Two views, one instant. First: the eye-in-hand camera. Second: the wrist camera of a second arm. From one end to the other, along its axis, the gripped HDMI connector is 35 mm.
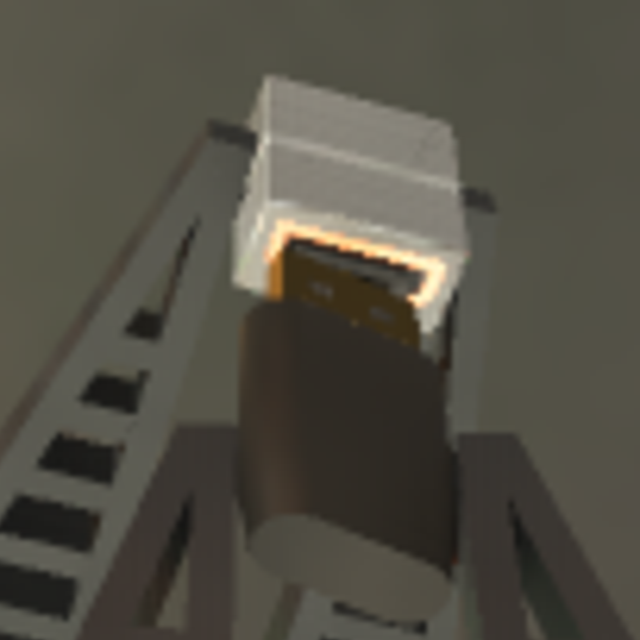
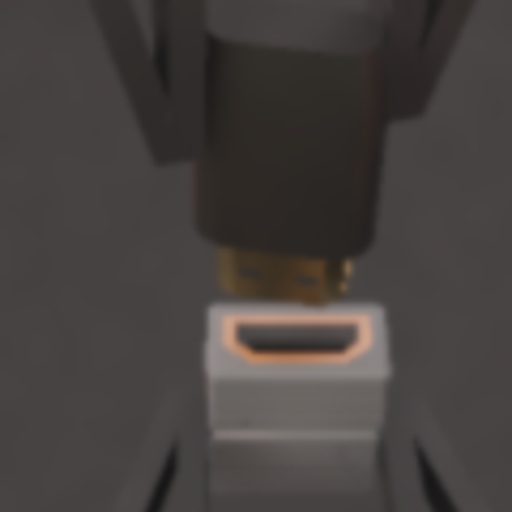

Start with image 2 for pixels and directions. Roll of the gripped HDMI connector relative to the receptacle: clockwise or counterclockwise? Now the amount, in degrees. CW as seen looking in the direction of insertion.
Clockwise, 11°
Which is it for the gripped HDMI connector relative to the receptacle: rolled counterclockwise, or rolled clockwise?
Clockwise
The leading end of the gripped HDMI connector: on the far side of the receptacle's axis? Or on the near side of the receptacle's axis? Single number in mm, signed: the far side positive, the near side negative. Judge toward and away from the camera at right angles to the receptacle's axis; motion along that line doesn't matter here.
+2
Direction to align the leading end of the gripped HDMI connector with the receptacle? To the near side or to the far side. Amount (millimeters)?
Near side, 2 mm
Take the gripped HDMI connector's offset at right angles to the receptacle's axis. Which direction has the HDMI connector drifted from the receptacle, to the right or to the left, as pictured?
It has drifted to the left.
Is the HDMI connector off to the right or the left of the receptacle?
It's off to the left.
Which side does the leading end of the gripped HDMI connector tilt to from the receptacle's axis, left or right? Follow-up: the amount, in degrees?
0°
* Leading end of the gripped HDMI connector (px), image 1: (338, 290)
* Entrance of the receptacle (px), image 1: (351, 270)
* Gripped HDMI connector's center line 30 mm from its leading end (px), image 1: (348, 521)
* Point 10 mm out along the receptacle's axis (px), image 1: (355, 337)
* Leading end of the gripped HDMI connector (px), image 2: (280, 289)
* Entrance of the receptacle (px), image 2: (297, 338)
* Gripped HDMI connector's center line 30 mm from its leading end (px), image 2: (291, 72)
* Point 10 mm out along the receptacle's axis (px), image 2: (301, 276)
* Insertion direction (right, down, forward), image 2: [0.00, 0.70, 0.71]
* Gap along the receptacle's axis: 6 mm
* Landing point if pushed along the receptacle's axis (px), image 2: (278, 326)
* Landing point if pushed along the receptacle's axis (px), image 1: (336, 250)
